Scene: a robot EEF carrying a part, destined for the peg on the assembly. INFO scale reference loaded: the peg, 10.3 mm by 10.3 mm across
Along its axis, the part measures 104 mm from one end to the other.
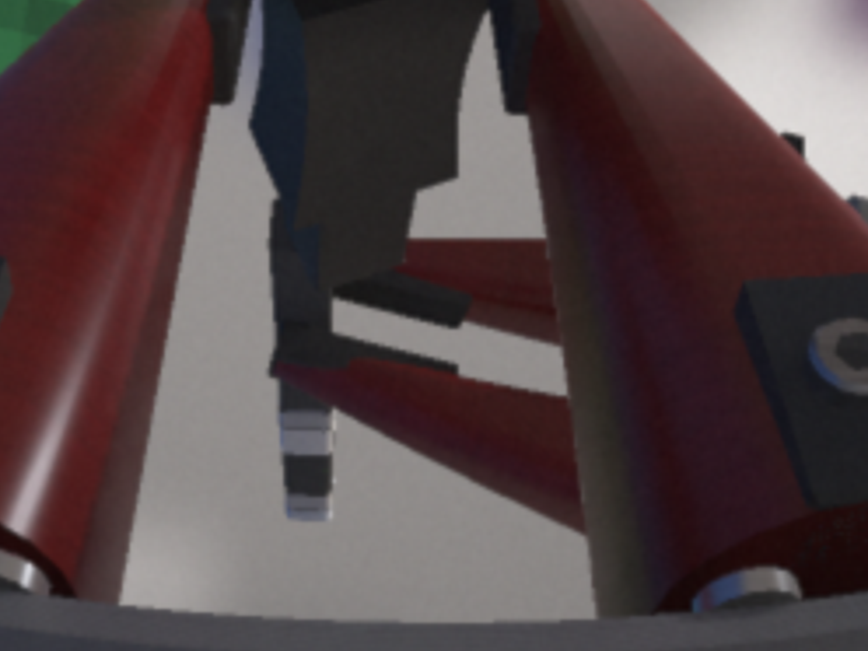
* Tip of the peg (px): (301, 224)
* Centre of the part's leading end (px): (342, 240)
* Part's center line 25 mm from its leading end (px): (352, 148)
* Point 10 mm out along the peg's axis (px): (300, 190)
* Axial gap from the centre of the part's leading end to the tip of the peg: 8.0 mm
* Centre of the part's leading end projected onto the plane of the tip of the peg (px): (342, 265)
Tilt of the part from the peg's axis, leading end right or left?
Left
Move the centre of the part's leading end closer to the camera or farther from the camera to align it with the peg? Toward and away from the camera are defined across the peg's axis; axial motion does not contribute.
Farther
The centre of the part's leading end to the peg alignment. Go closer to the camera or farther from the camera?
Farther
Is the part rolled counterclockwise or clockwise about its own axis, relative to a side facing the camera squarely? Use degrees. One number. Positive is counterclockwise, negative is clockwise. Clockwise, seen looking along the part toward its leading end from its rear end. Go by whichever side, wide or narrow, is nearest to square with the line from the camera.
+27
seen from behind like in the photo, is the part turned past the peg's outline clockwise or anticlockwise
anticlockwise
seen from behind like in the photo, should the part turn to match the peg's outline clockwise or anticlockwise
clockwise
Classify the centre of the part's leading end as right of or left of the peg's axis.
Right
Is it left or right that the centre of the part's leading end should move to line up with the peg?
Left
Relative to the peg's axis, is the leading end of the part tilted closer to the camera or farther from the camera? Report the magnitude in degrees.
1° farther
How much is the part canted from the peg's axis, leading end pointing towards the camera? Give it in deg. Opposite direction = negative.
-1
